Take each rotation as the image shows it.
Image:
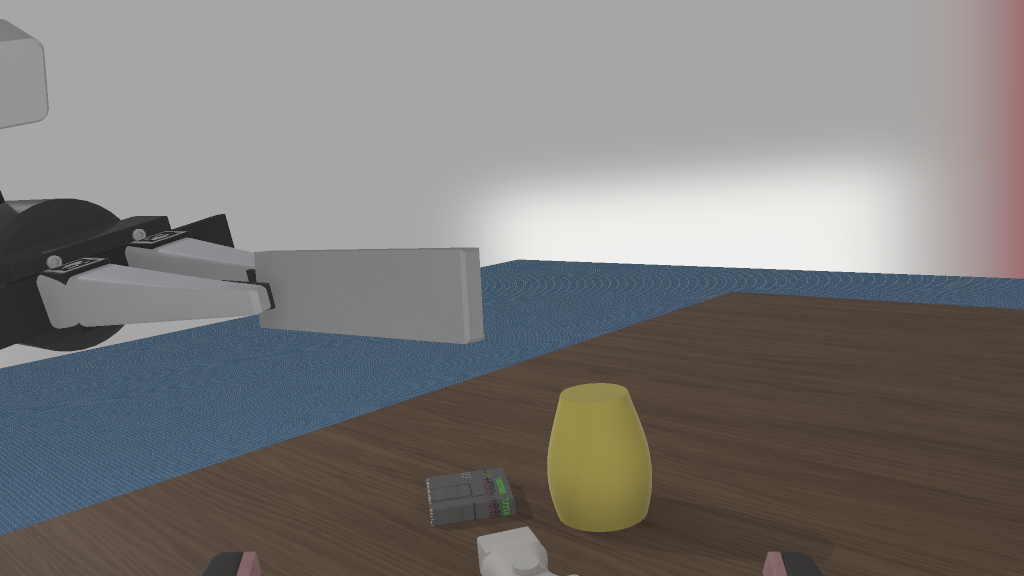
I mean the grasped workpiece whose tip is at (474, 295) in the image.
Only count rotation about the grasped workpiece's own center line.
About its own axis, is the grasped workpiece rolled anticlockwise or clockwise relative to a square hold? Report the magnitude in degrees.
clockwise, 14°

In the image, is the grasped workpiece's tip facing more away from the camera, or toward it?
toward
